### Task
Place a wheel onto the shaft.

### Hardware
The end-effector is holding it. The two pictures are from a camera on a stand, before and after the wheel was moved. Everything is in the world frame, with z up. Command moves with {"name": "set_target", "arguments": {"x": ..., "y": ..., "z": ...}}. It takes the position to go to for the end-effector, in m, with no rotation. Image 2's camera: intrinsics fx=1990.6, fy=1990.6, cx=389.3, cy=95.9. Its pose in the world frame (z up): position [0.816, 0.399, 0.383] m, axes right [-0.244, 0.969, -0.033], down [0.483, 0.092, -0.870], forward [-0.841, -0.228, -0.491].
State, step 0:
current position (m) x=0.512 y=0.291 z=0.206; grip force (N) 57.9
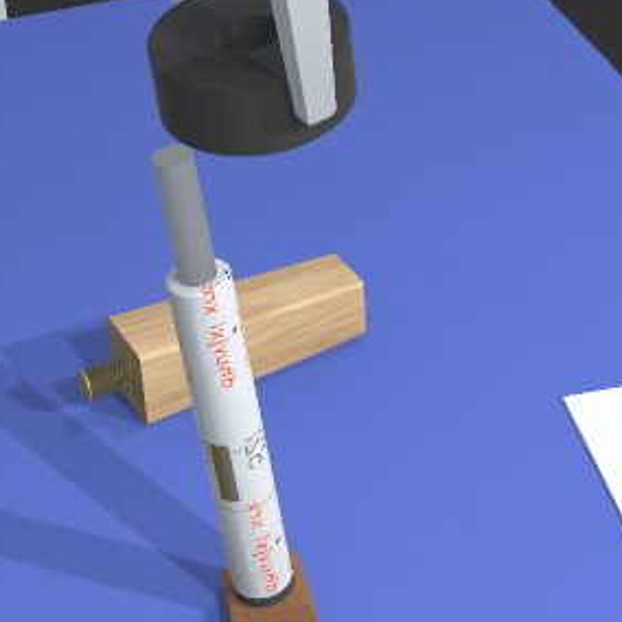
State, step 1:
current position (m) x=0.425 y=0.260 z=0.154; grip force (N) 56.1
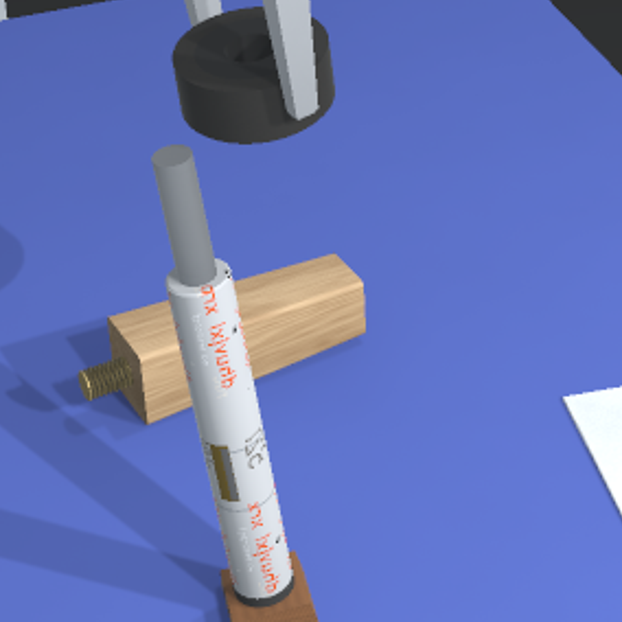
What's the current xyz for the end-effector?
x=0.425 y=0.260 z=0.154
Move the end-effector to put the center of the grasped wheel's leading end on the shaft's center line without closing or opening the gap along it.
{"name": "set_target", "arguments": {"x": 0.445, "y": 0.245, "z": 0.152}}
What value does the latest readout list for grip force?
56.1 N
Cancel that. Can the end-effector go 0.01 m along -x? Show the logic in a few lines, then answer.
Now at x=0.425 y=0.260 z=0.154
Move by x=-0.010 y=0.000 z=0.000
x: 0.425 - 0.010 = 0.415
y: 0.260 + 0.000 = 0.260
z: 0.154 + 0.000 = 0.154
Final answer: {"name": "set_target", "arguments": {"x": 0.415, "y": 0.260, "z": 0.154}}
